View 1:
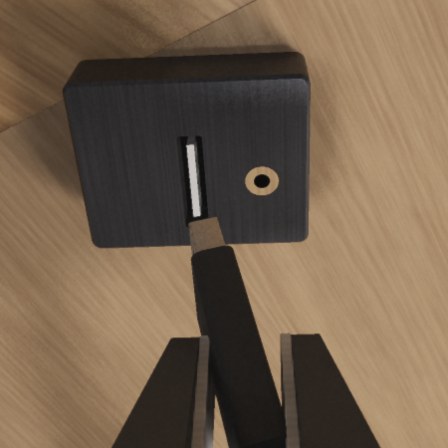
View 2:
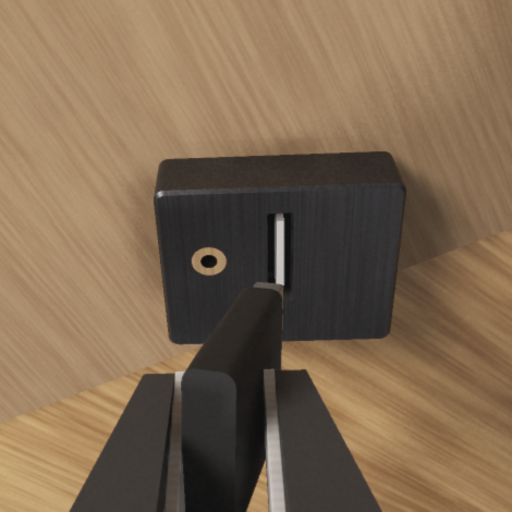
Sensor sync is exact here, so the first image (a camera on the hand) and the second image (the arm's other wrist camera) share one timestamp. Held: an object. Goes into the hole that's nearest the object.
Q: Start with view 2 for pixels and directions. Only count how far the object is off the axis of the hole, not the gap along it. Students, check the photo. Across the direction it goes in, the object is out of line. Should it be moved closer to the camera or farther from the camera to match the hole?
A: Farther

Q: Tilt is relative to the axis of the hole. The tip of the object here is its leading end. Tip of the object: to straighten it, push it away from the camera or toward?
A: Toward

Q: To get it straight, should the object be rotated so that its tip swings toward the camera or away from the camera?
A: Toward the camera

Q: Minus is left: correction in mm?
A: 4 mm

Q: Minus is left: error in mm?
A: -4 mm

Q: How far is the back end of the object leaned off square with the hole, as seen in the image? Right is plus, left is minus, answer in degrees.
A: -13°

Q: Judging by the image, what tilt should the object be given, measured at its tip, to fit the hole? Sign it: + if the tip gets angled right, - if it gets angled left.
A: -13°

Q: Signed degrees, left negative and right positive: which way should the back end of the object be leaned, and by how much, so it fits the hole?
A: +13°
